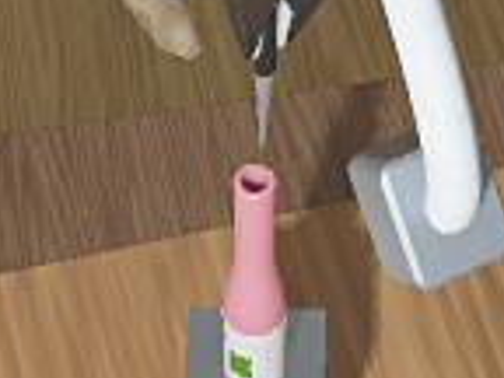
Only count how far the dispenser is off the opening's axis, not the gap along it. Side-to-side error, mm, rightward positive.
2.4 mm

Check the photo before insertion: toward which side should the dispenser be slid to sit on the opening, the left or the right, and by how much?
The left, 2.4 mm
